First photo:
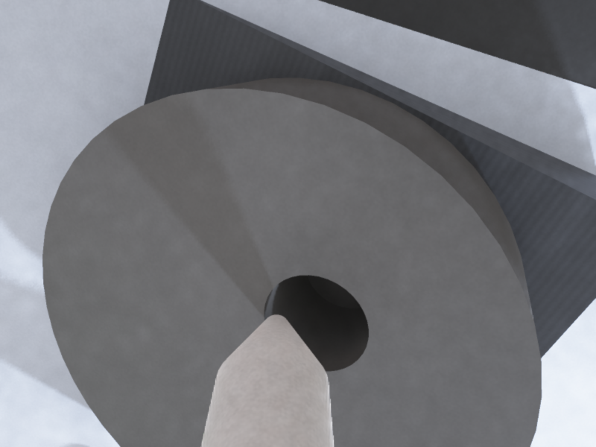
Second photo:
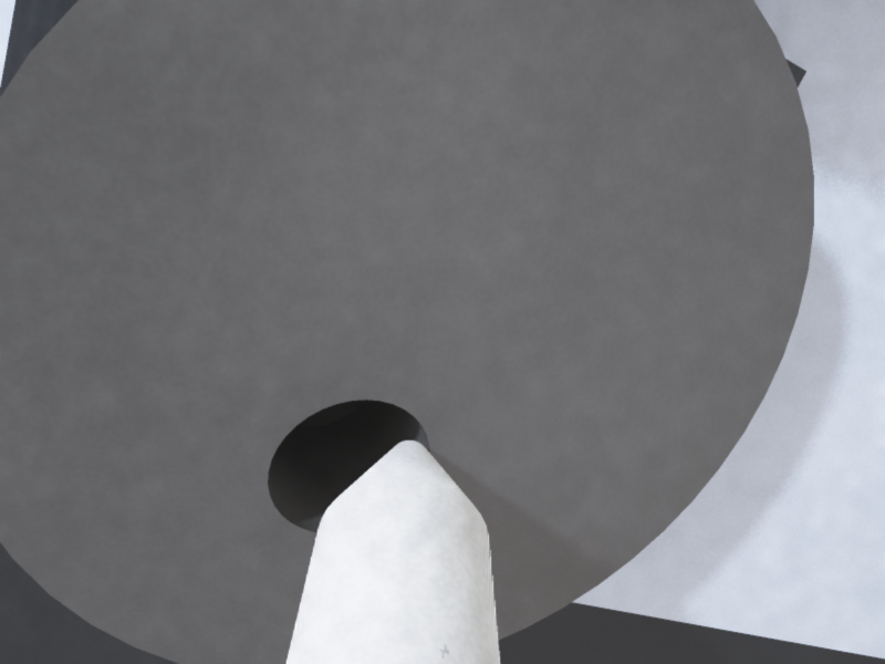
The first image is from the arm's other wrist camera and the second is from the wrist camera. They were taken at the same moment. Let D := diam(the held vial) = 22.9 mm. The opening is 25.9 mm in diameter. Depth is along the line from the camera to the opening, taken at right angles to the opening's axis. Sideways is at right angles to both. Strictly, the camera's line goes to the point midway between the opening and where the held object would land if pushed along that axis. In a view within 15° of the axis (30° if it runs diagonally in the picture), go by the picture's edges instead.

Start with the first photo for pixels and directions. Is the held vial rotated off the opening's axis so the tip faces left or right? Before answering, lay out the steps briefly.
Tip at [276, 324]
30 mm back along its center line: [269, 425]
If it were straight, that would be at [215, 410]
The difference has a component of 54.1 px right
At about 5.48 px/mm, that's 54.1 / 5.48 = 9.9 mm
Its rear end leans asin(9.9 / 30) = 19° that way, so its tip points left
Final answer: Left
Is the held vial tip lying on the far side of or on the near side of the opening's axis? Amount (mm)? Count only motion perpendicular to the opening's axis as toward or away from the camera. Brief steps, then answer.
The first photo: tip at [276, 324], opening at [314, 324]
The second photo: tip at [409, 455], opening at [351, 469]
Let g be the gap along the axis, d the offset away from the first photo's camera, and s the offset to the right in the first photo
s ≈ -7.6 mm
In the first photo it looks 4.6 mm out along the axis: 0.6 g + 0.8 d + 0.04 s = 4.6
In the second photo it looks 1.3 mm out along the axis: 0.65 g - 0.58 d - 0.48 s = 1.3
Solving: g = 1.1 mm, d = 5.3 mm
Final answer: 5.3 mm to the far side
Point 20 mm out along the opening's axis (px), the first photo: [283, 378]
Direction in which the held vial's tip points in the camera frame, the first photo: [0.00, -0.42, 0.91]
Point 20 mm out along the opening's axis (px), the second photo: [386, 562]
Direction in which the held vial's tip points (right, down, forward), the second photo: [0.00, -0.42, 0.91]
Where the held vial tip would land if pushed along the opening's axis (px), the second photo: [407, 451]
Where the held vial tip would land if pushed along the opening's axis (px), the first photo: [278, 322]
